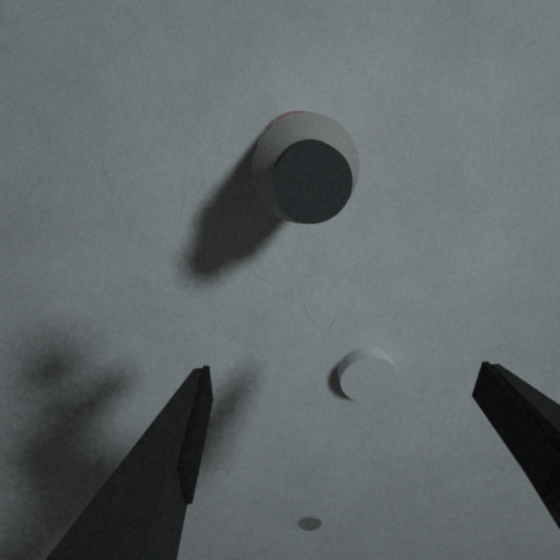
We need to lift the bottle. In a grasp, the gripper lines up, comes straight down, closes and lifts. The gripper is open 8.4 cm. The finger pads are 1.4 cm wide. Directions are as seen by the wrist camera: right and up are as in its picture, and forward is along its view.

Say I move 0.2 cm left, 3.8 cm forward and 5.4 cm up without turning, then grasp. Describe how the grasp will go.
A finger catches its edge, and pushes it aside.
